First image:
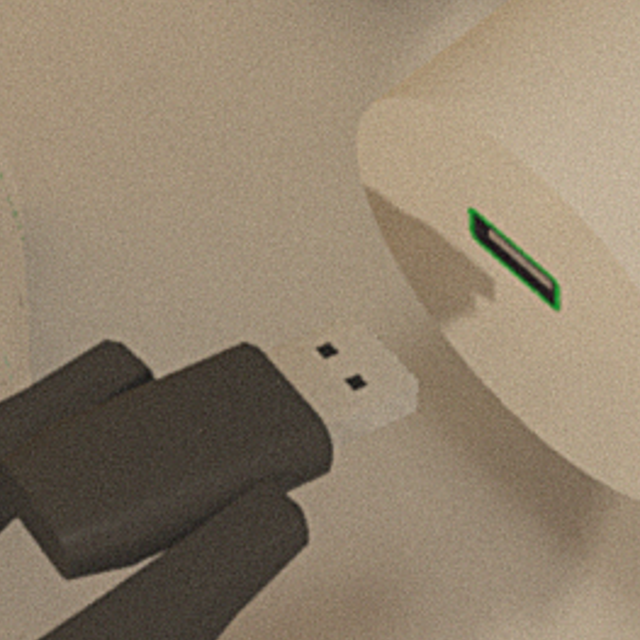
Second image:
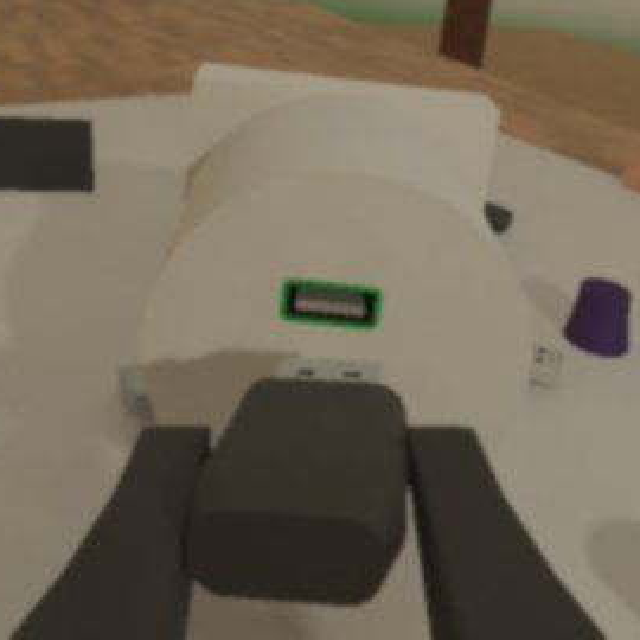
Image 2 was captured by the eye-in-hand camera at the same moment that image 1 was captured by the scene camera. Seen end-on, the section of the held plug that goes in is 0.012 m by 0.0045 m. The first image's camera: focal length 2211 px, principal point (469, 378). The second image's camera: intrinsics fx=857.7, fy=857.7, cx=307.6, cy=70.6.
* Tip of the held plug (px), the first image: (386, 360)
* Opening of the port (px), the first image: (514, 259)
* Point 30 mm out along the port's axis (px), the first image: (302, 431)
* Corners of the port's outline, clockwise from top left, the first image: (473, 210), (555, 282), (555, 307), (474, 236)
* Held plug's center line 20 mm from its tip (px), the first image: (221, 435)
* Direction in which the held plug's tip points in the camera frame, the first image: [0.80, -0.38, 0.46]
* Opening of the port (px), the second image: (330, 304)
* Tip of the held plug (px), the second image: (333, 377)
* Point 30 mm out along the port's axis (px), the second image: (338, 440)
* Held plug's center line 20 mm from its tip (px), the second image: (315, 443)
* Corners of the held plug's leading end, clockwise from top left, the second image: (283, 356), (383, 361), (383, 399), (283, 394)
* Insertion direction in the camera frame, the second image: [0.00, -0.22, 0.98]
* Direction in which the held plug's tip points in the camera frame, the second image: [0.11, 0.04, 0.99]
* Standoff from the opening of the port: 18.2 mm
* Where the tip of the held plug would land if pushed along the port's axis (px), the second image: (329, 304)
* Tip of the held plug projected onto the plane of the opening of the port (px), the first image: (512, 257)
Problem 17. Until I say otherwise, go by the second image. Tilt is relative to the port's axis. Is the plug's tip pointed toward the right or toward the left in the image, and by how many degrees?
Toward the right, 6°
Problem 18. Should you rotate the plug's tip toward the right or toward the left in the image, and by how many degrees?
Toward the left, 6°
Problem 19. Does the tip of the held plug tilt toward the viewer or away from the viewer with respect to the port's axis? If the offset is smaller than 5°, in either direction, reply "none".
Away
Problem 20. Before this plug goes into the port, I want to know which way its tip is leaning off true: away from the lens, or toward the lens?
Away from the lens
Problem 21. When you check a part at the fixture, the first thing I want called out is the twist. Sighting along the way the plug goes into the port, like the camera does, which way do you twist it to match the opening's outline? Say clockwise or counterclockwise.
clockwise
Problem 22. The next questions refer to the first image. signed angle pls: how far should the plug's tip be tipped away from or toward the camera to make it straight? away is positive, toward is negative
-9°
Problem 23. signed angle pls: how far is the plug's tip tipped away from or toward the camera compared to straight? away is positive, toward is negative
+9°
